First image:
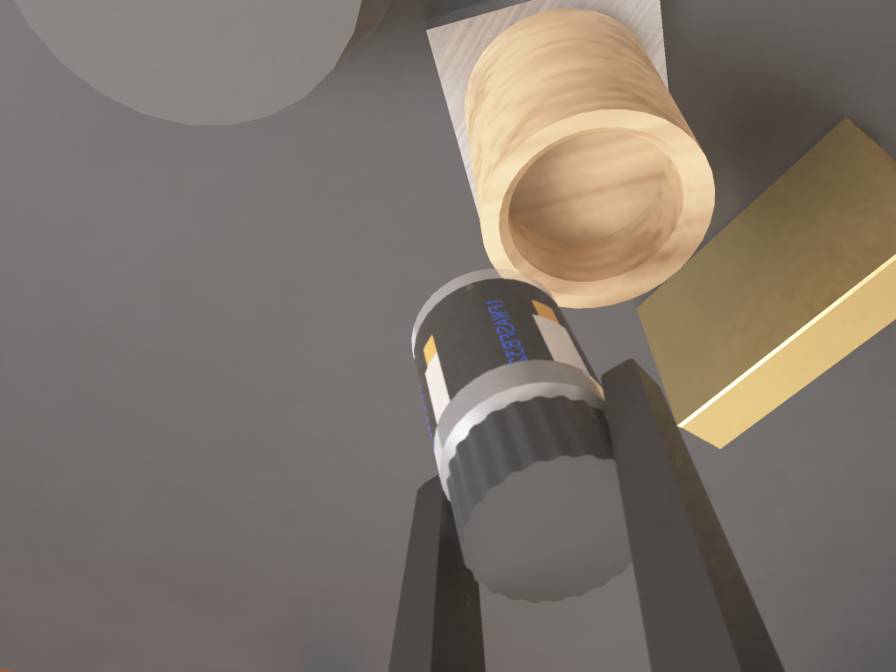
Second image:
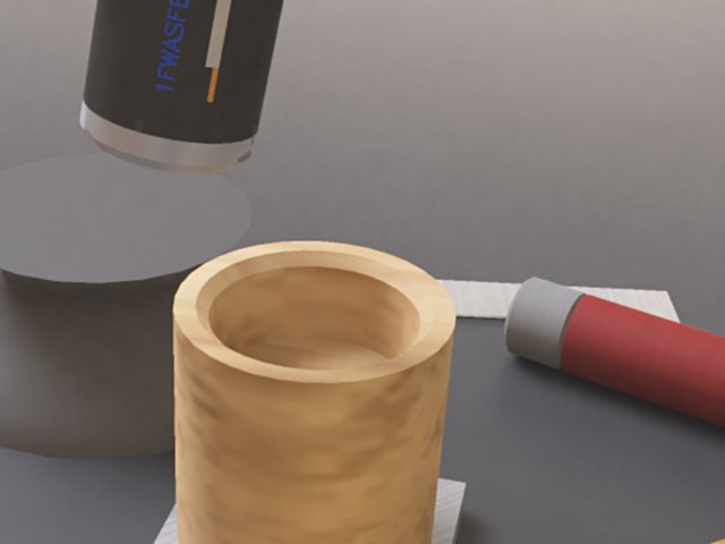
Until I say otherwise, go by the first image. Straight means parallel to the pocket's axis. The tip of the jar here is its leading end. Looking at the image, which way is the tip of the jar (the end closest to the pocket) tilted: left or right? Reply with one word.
left
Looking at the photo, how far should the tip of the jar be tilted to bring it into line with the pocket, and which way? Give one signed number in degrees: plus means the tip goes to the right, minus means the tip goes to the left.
8°
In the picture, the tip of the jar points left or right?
left
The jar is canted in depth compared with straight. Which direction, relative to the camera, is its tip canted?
Away from the camera
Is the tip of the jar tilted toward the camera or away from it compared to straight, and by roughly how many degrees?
Away from the camera, 8°
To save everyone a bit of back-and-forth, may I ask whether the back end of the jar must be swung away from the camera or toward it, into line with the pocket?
Away
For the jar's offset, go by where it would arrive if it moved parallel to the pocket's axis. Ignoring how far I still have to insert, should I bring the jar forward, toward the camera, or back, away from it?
I should bring it forward.
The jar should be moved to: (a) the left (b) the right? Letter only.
b
